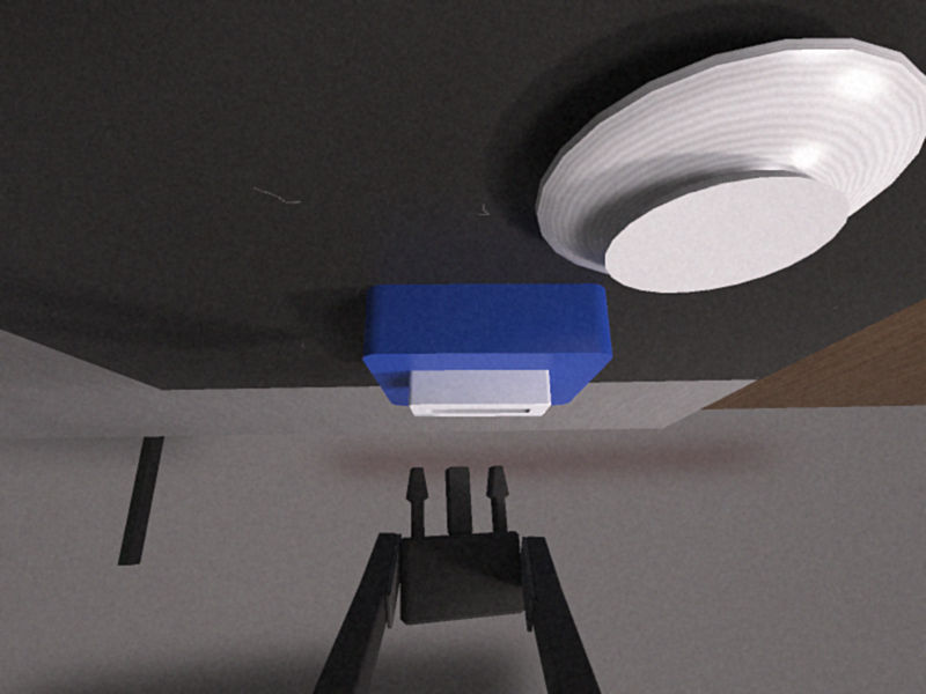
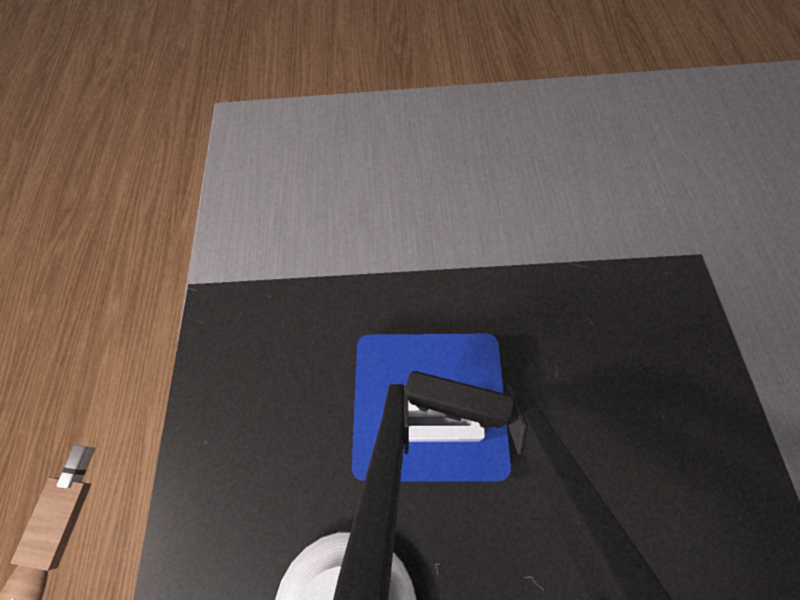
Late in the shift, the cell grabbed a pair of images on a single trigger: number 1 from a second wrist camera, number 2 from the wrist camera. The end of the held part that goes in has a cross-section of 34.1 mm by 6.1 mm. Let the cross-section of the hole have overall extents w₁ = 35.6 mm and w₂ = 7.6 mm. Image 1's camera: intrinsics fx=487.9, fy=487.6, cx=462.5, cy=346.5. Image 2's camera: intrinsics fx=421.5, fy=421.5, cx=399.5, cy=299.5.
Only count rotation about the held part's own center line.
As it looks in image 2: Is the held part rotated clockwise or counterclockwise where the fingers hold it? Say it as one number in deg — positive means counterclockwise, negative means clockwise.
-16
